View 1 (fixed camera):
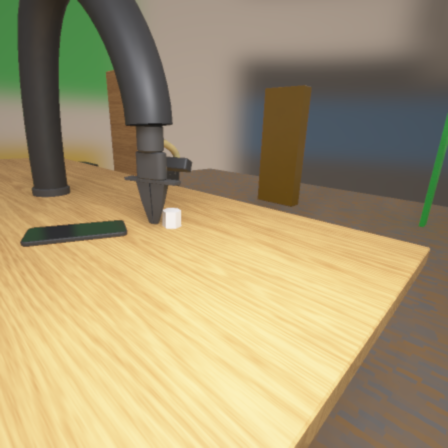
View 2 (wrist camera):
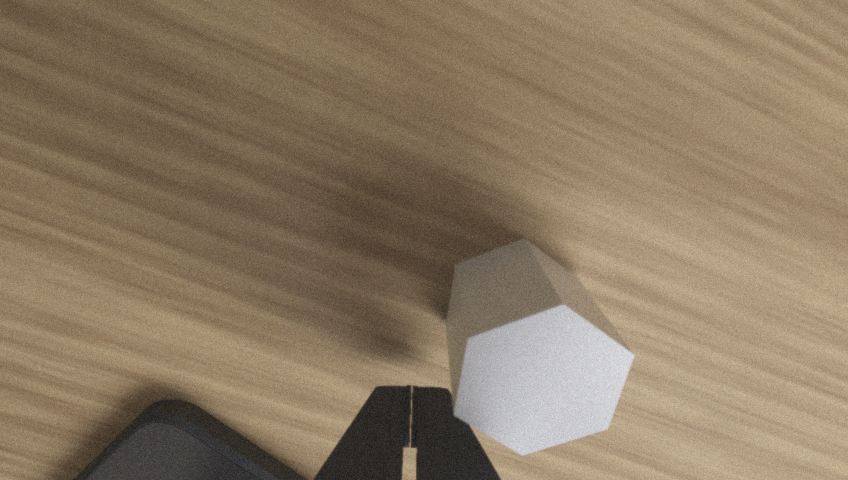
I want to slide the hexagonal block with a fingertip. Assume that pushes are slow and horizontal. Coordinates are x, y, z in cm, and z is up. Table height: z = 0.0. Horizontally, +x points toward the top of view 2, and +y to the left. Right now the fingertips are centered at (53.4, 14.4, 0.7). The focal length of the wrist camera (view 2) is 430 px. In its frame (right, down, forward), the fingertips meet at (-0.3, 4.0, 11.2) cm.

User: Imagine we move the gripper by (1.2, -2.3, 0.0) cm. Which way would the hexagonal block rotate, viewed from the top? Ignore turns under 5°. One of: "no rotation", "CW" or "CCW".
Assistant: CCW
